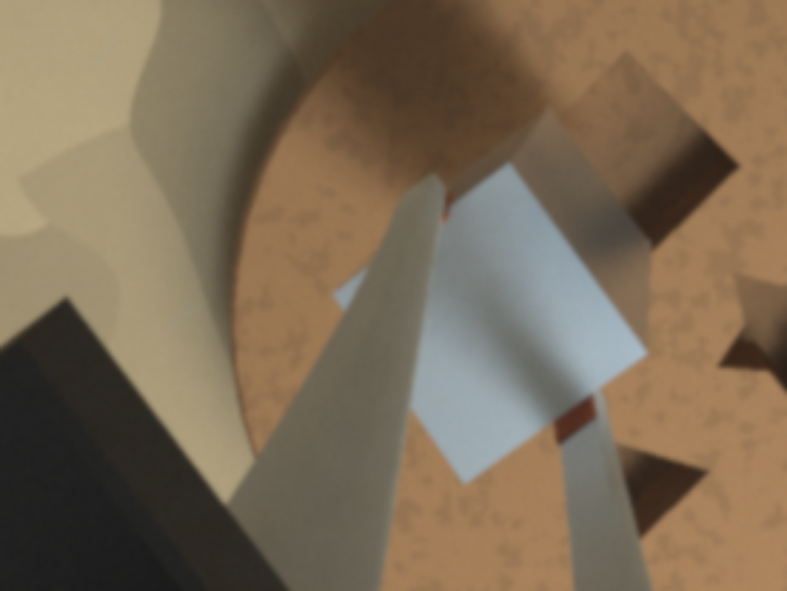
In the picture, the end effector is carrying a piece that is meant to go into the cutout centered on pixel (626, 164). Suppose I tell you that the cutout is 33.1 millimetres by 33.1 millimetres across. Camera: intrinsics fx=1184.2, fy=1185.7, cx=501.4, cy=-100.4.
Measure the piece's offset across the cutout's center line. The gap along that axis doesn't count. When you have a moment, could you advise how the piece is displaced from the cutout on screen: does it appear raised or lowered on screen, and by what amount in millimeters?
Lowered, 7.0 mm
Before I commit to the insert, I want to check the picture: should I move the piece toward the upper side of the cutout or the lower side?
Move it toward the upper side in the picture.
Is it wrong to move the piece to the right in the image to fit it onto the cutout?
No
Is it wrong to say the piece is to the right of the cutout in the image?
Yes
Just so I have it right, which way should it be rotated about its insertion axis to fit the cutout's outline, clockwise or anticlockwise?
Anticlockwise
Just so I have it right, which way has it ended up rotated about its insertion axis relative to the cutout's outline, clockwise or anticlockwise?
Clockwise
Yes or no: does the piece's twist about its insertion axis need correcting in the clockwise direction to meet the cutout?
No
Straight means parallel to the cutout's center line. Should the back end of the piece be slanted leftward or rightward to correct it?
It should be slanted rightward.
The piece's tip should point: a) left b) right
a
